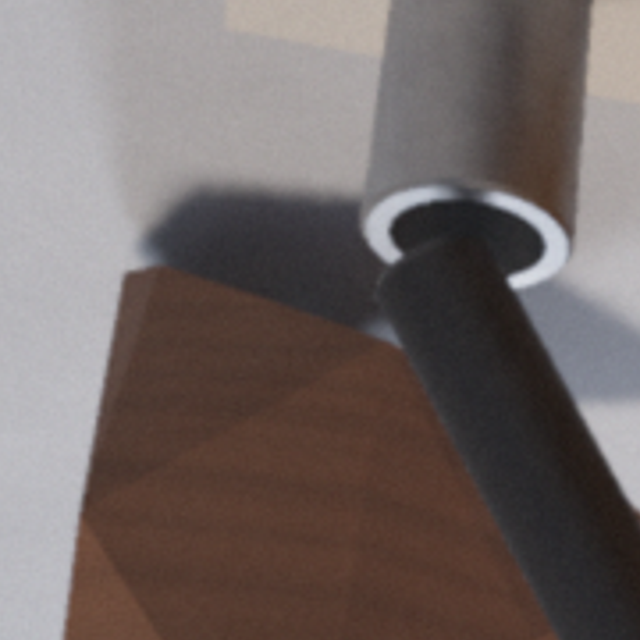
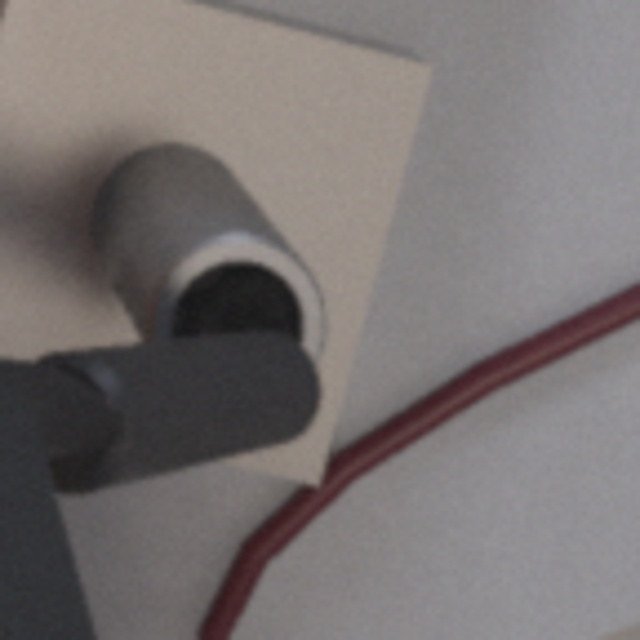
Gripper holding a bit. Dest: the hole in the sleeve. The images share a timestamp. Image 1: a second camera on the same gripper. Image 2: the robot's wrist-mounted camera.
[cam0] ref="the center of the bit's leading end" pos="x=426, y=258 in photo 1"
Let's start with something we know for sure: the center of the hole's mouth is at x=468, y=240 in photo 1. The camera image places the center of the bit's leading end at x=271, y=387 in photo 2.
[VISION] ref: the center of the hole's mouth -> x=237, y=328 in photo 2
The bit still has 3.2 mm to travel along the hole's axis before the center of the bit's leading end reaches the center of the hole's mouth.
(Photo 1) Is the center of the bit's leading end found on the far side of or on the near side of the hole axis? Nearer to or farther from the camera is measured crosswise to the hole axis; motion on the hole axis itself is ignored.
near side
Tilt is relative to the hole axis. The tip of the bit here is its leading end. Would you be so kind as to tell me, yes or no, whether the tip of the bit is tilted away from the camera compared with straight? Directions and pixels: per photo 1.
No
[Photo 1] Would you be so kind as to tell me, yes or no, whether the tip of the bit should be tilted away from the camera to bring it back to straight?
Yes
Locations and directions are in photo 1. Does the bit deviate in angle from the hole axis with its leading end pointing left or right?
left
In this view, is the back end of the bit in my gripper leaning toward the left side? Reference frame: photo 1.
No
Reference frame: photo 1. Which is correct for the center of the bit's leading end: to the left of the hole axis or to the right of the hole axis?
left
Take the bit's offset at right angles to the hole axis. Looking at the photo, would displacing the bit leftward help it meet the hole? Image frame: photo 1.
No
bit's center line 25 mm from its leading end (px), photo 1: x=621, y=620
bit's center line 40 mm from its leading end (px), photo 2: x=60, y=423
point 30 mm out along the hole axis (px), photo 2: x=349, y=501
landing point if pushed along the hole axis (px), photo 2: x=261, y=370
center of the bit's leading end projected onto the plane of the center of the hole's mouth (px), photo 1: x=431, y=213
